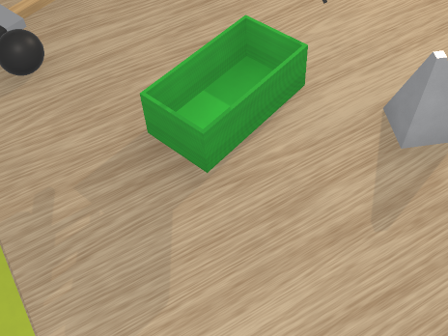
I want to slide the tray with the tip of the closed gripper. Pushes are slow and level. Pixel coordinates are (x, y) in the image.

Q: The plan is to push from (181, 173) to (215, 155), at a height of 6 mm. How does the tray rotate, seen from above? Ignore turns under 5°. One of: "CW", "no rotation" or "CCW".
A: CCW
